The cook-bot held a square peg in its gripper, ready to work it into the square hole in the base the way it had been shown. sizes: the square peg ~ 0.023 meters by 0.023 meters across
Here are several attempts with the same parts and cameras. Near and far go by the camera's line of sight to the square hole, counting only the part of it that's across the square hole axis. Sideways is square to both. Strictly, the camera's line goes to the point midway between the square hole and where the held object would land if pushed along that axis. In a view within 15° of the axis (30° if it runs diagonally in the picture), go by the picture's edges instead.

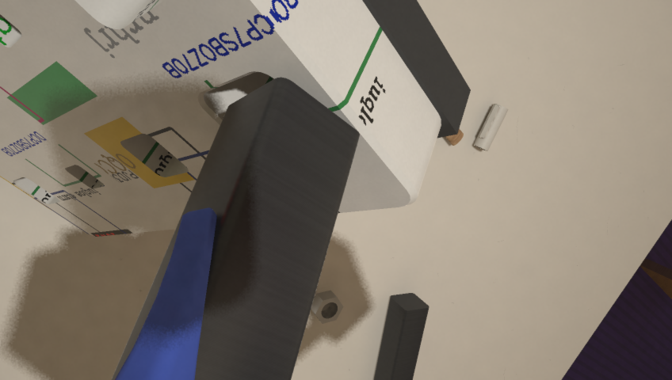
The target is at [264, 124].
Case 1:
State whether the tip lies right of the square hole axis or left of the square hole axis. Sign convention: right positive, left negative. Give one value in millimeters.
5.3
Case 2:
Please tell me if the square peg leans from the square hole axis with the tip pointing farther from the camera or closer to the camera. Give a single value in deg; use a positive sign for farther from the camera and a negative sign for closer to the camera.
-4
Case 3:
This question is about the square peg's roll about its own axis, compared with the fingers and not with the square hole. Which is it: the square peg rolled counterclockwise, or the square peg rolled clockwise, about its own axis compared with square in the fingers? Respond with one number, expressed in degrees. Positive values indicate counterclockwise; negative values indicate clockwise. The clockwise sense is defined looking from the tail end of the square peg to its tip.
30
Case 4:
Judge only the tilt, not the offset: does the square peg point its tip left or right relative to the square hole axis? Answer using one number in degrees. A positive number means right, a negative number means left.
-8
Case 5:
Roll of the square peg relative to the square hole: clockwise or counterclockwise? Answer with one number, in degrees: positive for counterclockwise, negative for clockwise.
7
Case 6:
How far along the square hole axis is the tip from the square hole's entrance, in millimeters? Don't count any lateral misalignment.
3.7 mm

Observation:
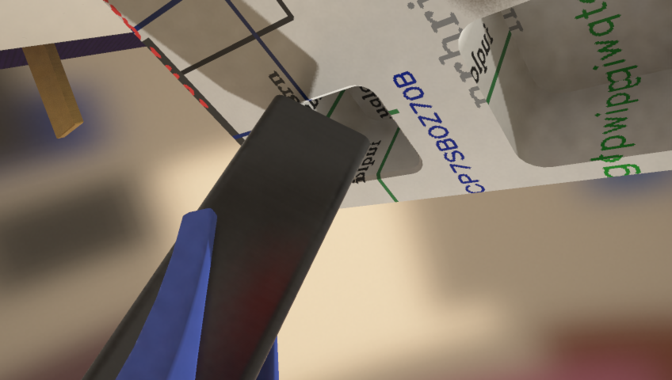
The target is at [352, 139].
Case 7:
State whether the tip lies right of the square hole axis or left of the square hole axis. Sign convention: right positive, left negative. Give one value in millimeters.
-7.4
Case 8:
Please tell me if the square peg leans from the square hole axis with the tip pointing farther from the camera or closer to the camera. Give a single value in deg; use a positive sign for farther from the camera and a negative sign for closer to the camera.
0
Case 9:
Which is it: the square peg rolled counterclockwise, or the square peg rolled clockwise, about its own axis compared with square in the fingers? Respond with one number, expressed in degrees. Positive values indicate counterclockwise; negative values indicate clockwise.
-30
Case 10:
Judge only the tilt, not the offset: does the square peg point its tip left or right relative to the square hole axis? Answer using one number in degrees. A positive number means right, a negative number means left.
0
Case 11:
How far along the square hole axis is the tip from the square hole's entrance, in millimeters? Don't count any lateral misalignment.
7.6 mm

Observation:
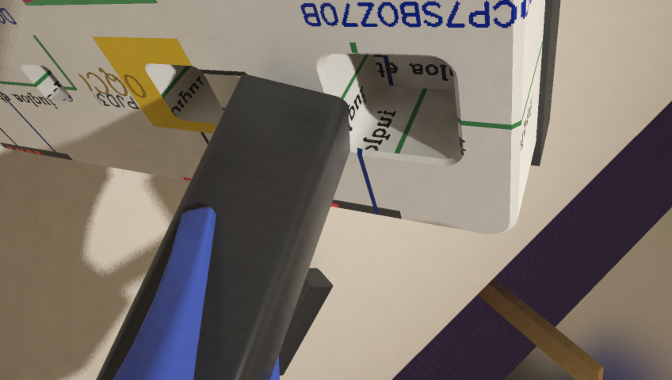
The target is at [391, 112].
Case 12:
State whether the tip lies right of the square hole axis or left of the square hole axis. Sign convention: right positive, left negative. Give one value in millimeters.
-16.4
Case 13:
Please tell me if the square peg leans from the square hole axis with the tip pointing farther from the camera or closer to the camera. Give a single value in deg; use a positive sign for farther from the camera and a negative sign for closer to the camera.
-10
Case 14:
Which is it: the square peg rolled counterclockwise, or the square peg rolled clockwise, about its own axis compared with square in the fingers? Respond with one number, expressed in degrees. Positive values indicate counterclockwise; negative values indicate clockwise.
-16
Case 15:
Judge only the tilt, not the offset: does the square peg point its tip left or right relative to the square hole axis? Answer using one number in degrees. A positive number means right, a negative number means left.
-8
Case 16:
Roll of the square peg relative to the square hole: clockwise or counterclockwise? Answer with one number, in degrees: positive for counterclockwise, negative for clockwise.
-17
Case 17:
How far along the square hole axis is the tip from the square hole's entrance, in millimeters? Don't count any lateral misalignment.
3.3 mm

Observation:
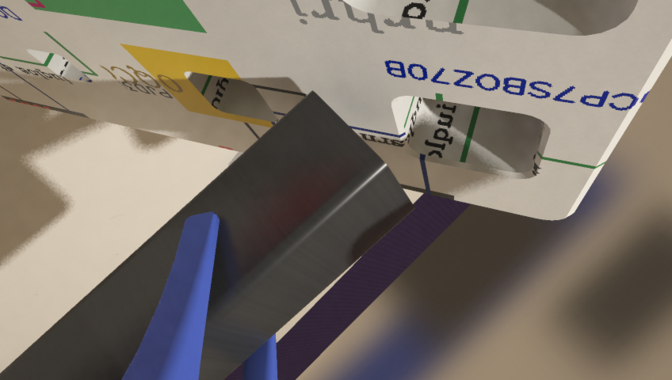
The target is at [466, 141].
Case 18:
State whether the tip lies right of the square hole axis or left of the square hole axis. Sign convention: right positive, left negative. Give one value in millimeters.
-18.0
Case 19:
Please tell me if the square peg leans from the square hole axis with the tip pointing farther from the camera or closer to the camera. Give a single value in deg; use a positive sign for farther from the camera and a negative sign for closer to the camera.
-13
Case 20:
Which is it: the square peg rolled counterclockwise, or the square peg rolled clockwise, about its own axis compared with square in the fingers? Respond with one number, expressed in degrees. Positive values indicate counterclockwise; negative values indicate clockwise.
-11
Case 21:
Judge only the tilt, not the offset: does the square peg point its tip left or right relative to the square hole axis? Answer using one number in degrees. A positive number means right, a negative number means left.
31
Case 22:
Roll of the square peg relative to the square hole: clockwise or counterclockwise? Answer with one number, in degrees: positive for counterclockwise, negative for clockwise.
7
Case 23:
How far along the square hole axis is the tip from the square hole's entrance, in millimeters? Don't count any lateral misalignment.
8.7 mm

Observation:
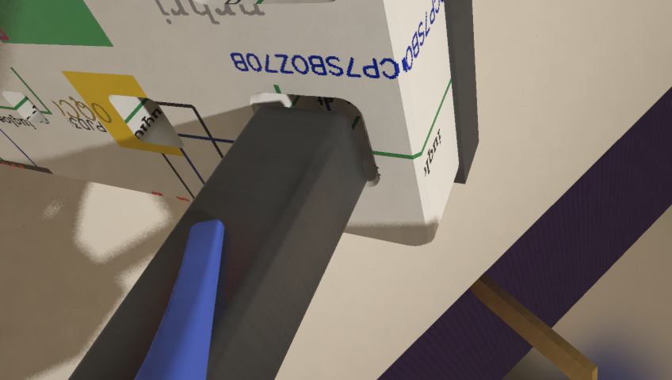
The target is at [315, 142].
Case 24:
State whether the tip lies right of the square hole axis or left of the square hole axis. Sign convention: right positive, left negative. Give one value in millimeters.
0.0
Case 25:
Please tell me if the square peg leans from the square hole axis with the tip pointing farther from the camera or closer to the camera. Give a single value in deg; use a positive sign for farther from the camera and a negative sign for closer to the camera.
0
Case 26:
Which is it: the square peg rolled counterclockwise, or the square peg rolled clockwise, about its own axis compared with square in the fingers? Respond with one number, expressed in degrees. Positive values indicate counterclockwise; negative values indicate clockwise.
0
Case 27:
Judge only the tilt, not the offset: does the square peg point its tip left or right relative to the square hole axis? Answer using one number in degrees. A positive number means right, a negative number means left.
0
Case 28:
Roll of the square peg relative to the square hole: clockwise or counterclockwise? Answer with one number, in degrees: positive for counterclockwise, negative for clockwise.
0
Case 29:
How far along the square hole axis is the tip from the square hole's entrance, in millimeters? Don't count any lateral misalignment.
1.3 mm

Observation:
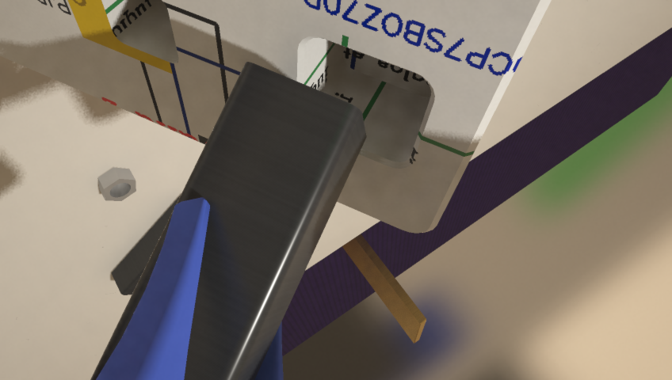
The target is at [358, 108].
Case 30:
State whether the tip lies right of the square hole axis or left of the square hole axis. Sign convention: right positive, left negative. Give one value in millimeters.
-8.5
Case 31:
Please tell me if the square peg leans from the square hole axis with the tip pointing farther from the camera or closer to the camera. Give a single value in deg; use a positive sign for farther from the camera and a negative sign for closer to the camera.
-27
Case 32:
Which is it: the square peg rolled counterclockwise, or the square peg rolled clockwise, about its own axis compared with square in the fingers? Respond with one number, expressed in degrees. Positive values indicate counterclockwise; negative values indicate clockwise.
-24
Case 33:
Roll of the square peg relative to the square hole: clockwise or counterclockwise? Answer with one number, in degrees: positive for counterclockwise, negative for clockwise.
-1
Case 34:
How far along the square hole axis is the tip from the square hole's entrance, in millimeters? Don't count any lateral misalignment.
6.2 mm

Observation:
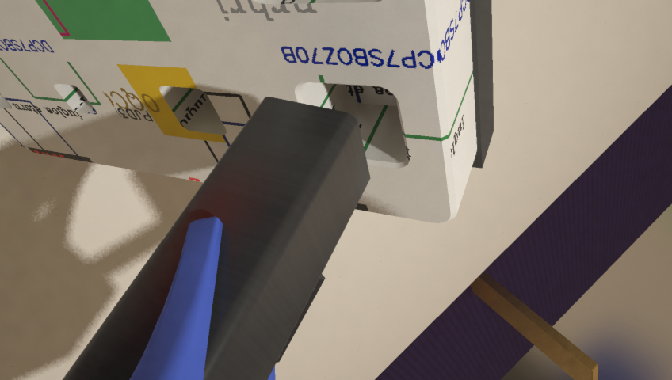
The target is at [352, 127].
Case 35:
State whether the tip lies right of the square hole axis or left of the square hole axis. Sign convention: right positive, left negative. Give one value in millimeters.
-5.7
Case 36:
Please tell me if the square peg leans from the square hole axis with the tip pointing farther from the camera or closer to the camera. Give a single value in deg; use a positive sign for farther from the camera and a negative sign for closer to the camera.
-4
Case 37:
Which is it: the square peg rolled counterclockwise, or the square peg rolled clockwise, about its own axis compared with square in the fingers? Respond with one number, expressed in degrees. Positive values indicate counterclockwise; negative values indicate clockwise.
-5
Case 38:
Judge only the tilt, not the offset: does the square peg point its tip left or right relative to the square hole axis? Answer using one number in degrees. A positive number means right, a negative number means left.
1
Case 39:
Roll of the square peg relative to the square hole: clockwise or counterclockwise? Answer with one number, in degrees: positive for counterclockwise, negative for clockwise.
-5
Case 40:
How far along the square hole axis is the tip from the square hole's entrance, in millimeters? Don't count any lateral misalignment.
16.3 mm

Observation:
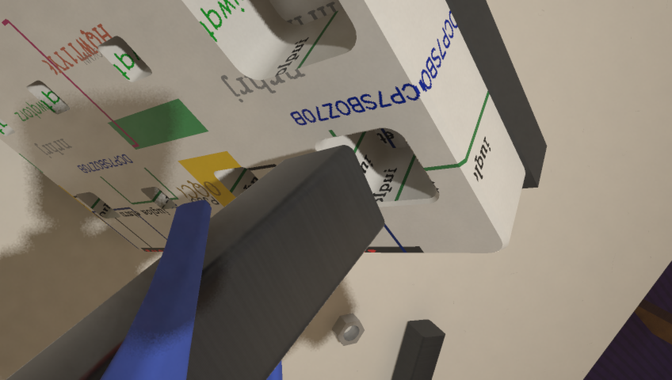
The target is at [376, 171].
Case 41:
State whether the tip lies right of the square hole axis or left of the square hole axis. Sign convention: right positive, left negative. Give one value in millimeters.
-7.8
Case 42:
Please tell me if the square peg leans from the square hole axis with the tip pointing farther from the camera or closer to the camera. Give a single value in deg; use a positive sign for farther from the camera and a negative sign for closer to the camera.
16
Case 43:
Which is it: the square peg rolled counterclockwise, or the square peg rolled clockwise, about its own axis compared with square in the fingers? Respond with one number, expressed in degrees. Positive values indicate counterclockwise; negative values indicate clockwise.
22
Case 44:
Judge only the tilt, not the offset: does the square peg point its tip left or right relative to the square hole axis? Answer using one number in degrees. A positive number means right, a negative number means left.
12
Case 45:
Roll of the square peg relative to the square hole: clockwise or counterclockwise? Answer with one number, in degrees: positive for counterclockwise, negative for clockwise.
2
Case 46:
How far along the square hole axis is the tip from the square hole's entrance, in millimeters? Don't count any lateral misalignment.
13.5 mm
